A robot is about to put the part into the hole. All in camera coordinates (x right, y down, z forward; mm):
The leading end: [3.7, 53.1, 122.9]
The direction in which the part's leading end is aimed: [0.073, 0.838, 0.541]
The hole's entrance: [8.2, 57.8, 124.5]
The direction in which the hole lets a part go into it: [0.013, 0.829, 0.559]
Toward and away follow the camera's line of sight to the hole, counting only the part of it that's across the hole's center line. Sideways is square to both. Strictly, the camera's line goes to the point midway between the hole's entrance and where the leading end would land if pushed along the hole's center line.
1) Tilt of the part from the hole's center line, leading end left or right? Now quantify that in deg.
right, 3.5°
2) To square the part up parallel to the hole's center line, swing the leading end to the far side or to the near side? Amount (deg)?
far side, 0.9°
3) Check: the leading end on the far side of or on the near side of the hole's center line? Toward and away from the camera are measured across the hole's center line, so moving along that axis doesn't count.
far side
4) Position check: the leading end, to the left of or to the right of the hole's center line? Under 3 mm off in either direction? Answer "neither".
left
